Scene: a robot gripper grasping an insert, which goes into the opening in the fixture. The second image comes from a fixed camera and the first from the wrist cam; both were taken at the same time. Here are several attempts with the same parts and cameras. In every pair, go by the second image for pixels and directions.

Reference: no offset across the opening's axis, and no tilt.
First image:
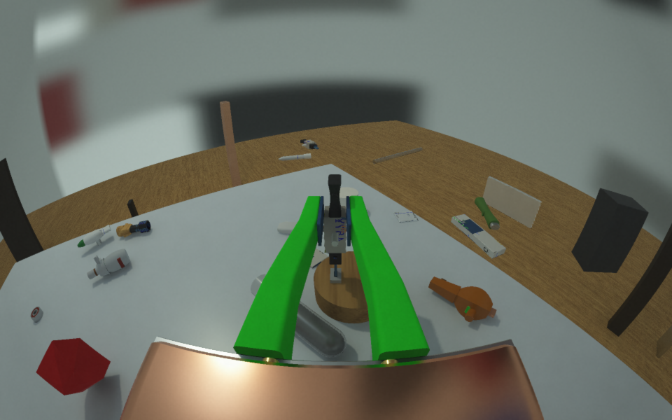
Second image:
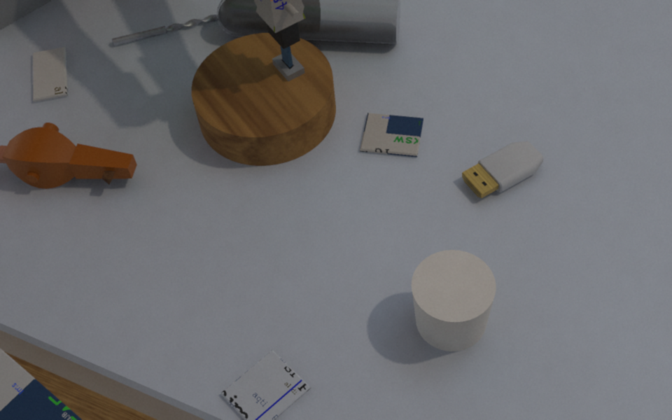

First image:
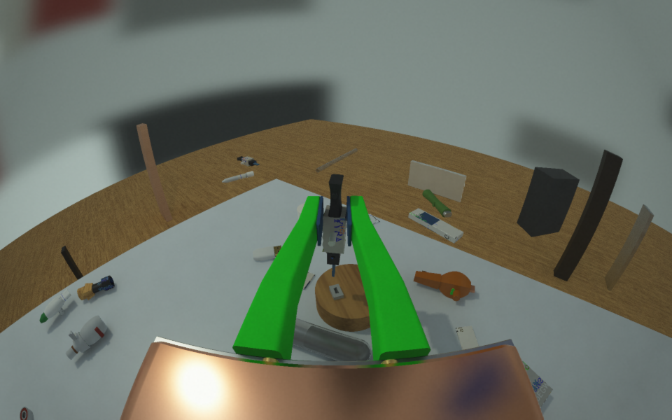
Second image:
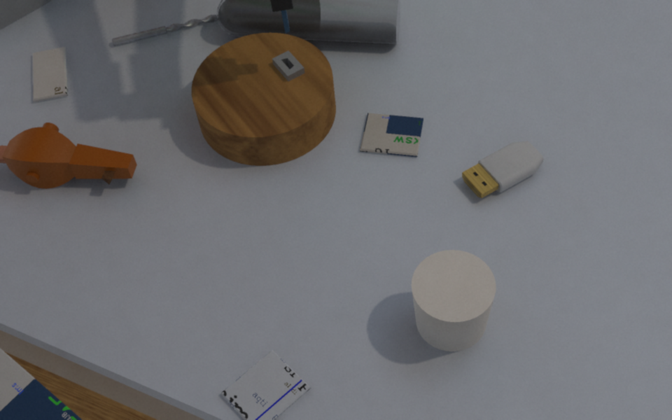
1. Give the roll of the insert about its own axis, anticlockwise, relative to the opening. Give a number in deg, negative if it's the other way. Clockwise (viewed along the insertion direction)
-26
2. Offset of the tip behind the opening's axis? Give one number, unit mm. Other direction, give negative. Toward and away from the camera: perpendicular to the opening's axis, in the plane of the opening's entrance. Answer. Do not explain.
0.8
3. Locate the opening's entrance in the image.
(288,63)
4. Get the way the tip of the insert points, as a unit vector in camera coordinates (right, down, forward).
[0.10, 0.57, 0.82]
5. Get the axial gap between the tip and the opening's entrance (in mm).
20.0
